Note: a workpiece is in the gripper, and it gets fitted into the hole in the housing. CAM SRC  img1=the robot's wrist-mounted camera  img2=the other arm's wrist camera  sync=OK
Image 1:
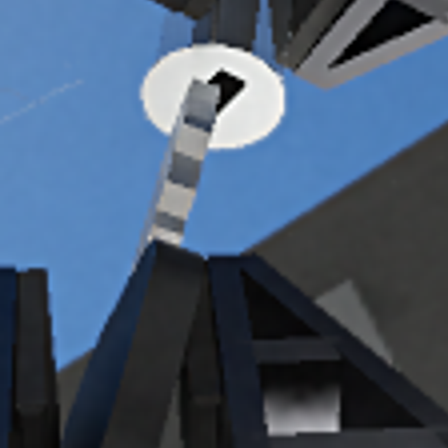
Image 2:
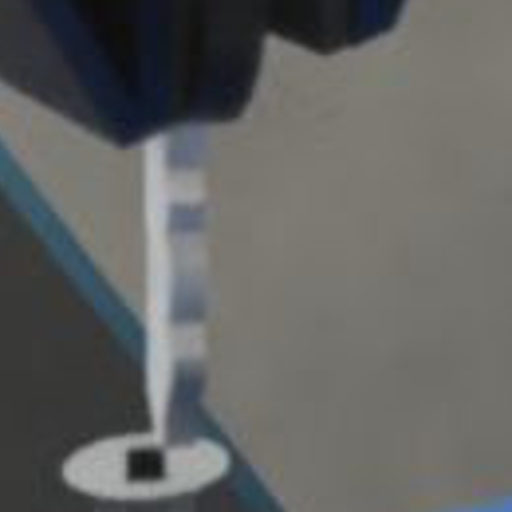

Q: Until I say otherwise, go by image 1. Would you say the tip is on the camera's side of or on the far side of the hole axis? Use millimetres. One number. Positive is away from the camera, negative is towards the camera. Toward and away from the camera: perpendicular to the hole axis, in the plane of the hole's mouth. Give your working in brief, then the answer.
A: Image 1: tip at [203, 89], hole at [212, 98]
Image 2: tip at [177, 443], hole at [145, 464]
Let g be the gap along the axis, d the offset away from image 1's camera, and s the offset to the right in image 1
s ≈ -0.9 mm
In image 1 it looks -0.6 mm out along the axis: 0.71 g + 0.71 d = -0.6
In image 2 it looks 1.4 mm out along the axis: 0.93 g + 0.34 d - 0.16 s = 1.4
Solving: g = 2.6 mm, d = -3.5 mm
Answer: -3.5
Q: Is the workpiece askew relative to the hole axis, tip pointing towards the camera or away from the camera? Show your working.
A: Tip at [203, 89]
30 mm back along its center line: [120, 383]
If it were straight, that would be at [155, 378]
The difference has a component of 12.1 px away from the camera
At about 7.46 px/mm, that's 12.1 / 7.46 = 1.6 mm
Its tail end leans asin(1.6 / 30) = 3° that way, so its tip points towards the camera
Answer: Towards
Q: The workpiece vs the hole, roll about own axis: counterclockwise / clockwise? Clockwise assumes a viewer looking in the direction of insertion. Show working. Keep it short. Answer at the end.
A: Across its tip, its midline runs from [189, 84] to [217, 94]
Matched to the hole, that would run from [190, 82] to [215, 96]
So it's rolled about 13° counterclockwise
Answer: Counterclockwise
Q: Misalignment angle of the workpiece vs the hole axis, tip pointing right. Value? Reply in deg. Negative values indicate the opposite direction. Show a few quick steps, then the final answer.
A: Tip at [203, 89]
30 mm back along its center line: [120, 383]
If it were straight, that would be at [155, 378]
The difference has a component of 34.1 px left
At about 13.48 px/mm, that's 34.1 / 13.48 = 2.5 mm
Its tail end leans asin(2.5 / 30) = 5° that way, so its tip points right
Answer: 5
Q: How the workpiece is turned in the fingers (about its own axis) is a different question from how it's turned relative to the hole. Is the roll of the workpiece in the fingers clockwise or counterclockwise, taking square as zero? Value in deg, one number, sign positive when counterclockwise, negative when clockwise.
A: -17
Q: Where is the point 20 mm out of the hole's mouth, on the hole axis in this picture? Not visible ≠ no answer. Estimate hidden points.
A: [184, 276]
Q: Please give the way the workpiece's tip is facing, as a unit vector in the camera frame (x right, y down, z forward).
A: [0.28, -0.84, 0.47]
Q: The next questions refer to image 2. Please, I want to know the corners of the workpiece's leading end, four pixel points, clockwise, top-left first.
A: [156, 441], [190, 438], [197, 445], [163, 448]
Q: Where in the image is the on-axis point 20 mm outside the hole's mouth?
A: [127, 188]
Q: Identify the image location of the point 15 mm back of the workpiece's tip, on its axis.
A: [176, 227]
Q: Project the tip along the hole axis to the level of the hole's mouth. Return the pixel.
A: [178, 476]
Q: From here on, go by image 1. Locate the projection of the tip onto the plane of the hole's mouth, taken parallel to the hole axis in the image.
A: [206, 68]
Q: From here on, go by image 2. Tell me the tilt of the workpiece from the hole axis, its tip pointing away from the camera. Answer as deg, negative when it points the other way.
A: -5
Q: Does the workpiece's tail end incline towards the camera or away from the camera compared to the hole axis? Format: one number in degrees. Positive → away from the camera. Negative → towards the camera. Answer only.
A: 5
